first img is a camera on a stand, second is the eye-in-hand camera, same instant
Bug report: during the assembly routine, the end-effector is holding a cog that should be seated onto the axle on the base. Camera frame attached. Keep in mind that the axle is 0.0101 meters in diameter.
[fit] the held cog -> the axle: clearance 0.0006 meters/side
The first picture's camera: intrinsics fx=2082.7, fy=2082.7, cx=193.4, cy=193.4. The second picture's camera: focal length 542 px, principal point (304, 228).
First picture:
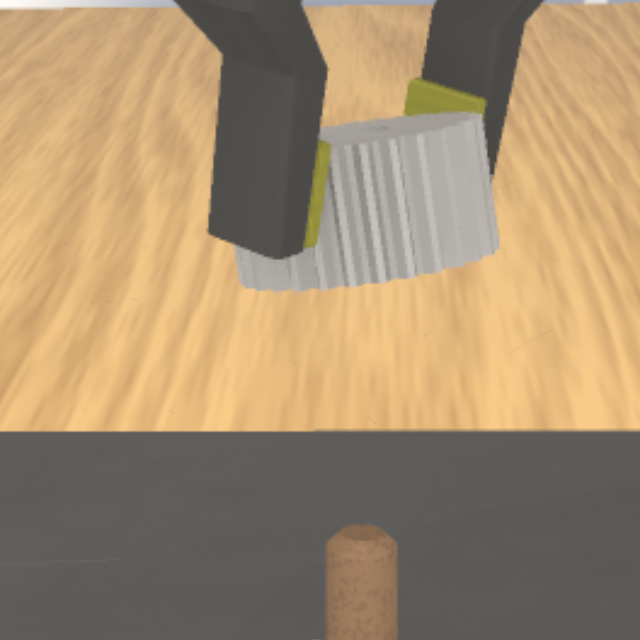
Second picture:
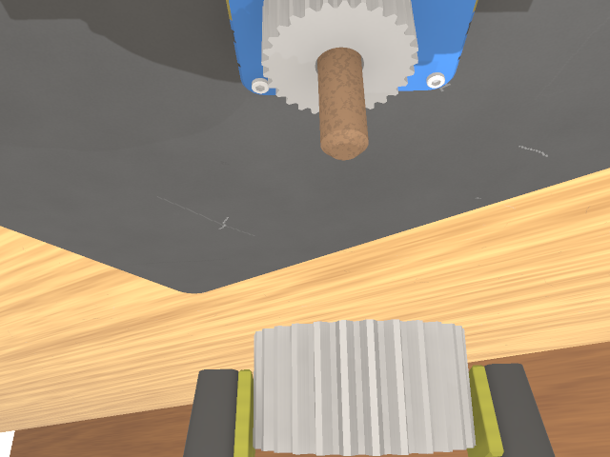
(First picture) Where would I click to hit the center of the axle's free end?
(361, 532)
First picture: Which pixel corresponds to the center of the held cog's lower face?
(369, 264)
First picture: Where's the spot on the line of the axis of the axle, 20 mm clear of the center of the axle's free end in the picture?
(361, 396)
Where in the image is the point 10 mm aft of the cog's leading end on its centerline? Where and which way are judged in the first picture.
(358, 191)
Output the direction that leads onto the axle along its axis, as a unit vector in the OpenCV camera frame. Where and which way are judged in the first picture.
[0.02, 0.98, 0.22]
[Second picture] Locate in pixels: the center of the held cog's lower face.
(357, 333)
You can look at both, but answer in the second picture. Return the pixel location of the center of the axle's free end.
(345, 151)
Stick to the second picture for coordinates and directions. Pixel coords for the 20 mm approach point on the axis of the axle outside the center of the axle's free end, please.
(350, 238)
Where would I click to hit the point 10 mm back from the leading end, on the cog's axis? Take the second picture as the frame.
(360, 393)
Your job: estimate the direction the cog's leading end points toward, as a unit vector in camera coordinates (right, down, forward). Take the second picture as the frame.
[-0.01, -0.96, 0.30]
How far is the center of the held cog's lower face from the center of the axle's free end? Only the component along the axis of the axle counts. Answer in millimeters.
39.1 mm
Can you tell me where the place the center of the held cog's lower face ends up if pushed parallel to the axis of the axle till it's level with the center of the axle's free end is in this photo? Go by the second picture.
(345, 148)
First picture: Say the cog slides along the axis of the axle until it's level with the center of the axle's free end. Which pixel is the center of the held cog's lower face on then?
(369, 534)
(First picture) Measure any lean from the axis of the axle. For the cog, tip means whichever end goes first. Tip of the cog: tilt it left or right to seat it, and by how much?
Left by 8°
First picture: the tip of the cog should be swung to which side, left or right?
left
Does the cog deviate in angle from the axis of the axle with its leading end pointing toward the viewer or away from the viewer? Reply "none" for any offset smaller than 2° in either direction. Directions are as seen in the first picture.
toward
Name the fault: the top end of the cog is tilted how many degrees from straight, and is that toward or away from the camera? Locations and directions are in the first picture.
6 degrees away from the camera
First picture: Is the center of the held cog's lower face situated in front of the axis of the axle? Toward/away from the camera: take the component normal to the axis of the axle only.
yes
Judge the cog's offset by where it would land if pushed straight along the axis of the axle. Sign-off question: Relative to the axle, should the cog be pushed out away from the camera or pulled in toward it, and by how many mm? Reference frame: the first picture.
Out away from the camera, 0.8 mm
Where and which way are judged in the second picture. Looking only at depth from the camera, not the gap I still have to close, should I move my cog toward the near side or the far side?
Toward the far side.
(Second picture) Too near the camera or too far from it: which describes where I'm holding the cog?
Too near the camera.
